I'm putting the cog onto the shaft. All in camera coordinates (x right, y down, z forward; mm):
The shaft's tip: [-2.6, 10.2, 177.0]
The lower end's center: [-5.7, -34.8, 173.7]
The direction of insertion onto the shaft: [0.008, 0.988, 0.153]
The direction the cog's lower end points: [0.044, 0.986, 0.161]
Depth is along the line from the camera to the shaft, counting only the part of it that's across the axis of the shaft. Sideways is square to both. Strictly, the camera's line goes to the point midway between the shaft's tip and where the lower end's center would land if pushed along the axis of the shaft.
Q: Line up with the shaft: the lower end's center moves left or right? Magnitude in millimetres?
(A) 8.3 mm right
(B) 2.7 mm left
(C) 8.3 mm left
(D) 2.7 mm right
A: D

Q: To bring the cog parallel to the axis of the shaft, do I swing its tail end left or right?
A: right

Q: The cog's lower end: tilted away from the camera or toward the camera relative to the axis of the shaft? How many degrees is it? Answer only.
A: 0 degrees

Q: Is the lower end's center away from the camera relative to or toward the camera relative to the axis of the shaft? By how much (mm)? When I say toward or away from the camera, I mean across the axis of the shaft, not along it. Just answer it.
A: 3.7 mm away
